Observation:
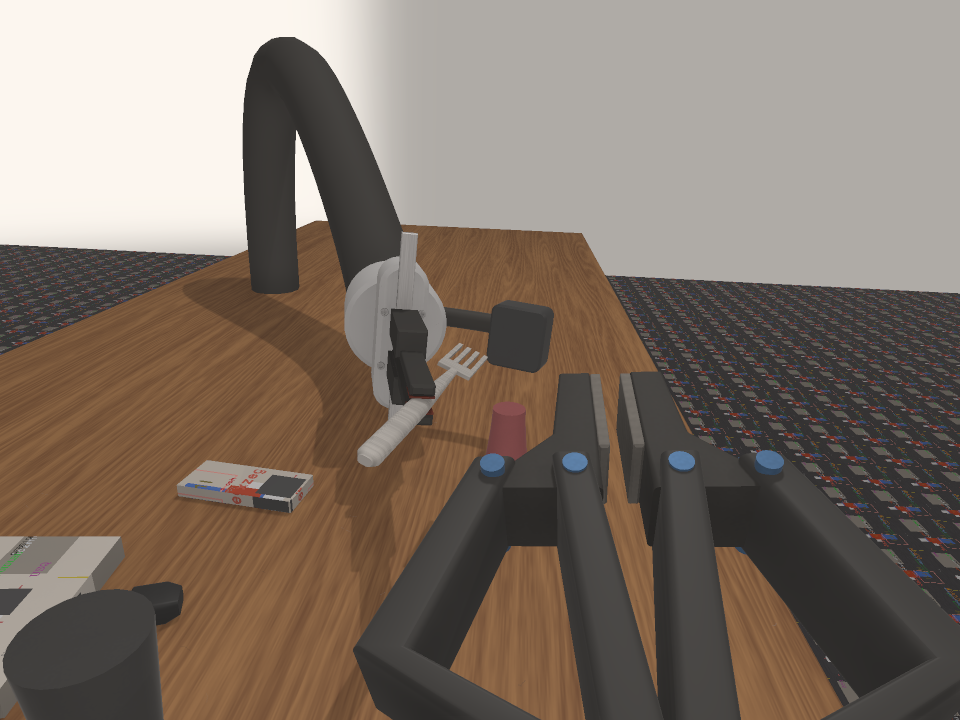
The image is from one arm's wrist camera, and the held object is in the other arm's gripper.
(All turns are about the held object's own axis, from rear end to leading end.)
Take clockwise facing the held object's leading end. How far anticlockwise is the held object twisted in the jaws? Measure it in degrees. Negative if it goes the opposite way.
-17
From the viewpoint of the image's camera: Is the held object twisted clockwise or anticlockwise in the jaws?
clockwise
